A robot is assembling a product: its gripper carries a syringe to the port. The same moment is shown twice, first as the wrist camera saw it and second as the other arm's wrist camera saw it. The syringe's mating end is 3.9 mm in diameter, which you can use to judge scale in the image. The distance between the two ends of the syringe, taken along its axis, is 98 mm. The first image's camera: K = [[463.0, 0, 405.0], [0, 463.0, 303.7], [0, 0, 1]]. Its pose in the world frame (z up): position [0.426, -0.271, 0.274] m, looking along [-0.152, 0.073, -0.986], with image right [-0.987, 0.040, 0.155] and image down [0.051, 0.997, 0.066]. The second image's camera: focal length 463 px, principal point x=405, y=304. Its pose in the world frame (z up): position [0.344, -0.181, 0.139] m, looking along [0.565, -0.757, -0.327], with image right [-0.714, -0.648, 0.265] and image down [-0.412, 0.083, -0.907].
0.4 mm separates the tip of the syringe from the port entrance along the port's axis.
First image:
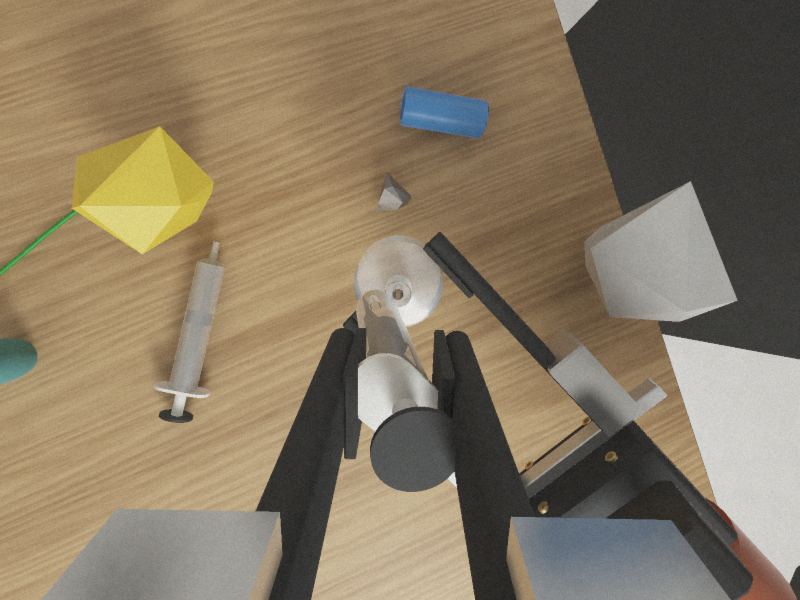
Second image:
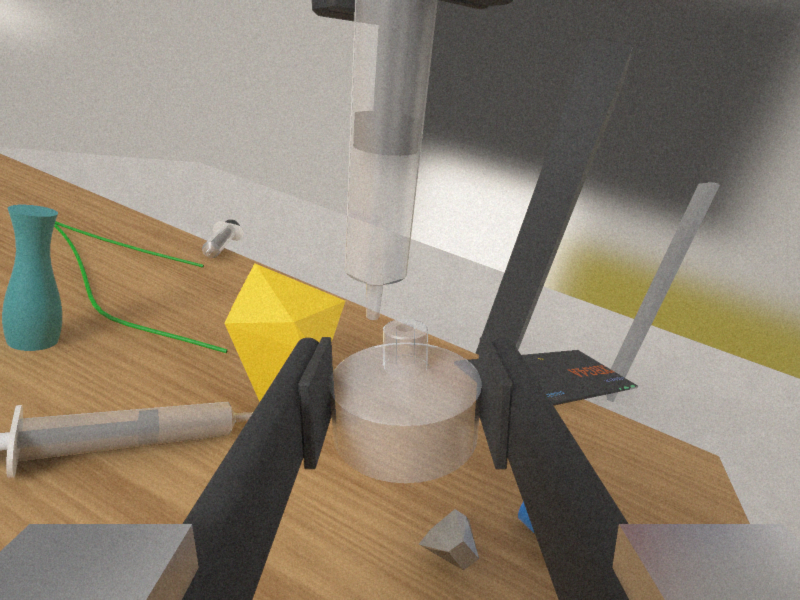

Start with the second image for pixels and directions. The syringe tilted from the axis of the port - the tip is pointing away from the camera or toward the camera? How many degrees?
away, 6°

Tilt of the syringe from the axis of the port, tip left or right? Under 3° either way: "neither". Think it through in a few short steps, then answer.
Tip at x=372, y=316
50 mm back along its center line: x=389, y=90
If it were straight, that would be at x=365, y=88
The difference has a component of 24.4 px right
At about 5.16 px/mm, that's 24.4 / 5.16 = 4.7 mm
Its rear end leans asin(4.7 / 50) = 5° that way, so its tip points left
So: left

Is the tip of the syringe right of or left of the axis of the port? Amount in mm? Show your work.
Tip at x=372, y=316, port at x=405, y=327
Gap along the axis ≈ 0.4 mm
Pushed straight in, it lands at x=372, y=318
Its miss has a component of 32.6 px left
Scale that way ≈ 4.23 px/mm
Offset = 32.6 / 4.23 = 7.7 mm
So: left, 7.7 mm

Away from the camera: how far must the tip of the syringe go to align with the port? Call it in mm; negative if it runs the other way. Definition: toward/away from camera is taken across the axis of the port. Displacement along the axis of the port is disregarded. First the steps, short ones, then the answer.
The second image: tip at x=372, y=316, port at x=405, y=327
The first image: tip at x=373, y=299, port at x=398, y=294
Let g be the gap along the axis, d the offset away from the second image's camera, and s the offset to the right in the second image
s ≈ -7.7 mm
In the second image it looks 2.7 mm out along the axis: 0.9 g + 0.44 d + 0.02 s = 2.7
In the first image it looks 2.2 mm out along the axis: 0.27 g - 0.63 d - 0.73 s = 2.2
Solving: g = 0.4 mm, d = 5.6 mm
So: -5.6
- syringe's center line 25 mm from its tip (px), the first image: x=379, y=320
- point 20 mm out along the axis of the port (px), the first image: x=397, y=310
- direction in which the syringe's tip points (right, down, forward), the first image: [-0.15, -0.29, 0.94]
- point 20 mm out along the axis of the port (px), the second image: x=405, y=243
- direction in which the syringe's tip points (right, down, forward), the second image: [-0.10, 0.87, 0.48]
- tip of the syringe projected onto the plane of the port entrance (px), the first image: x=373, y=298

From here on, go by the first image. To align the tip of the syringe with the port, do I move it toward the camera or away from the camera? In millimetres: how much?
toward, 3.0 mm

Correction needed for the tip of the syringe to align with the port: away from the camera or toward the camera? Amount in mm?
toward, 3.0 mm
